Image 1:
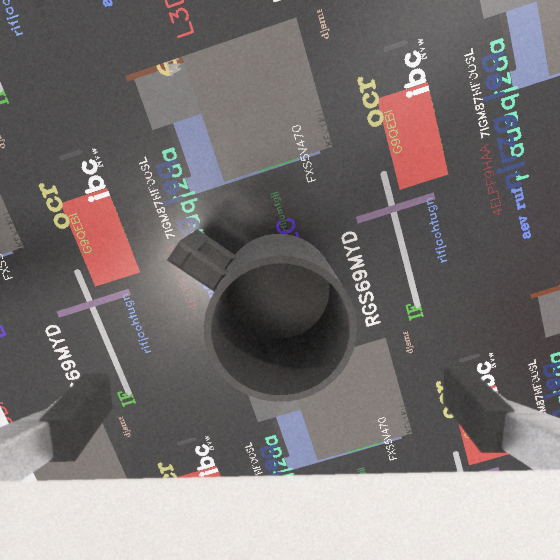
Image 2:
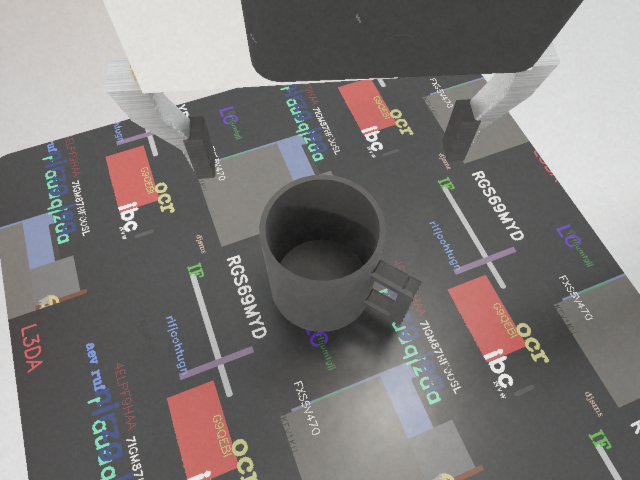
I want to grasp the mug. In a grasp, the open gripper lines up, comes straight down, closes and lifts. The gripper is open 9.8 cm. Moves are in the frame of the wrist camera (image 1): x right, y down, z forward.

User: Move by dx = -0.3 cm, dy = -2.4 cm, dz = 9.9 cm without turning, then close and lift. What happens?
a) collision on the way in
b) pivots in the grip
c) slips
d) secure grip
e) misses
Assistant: d
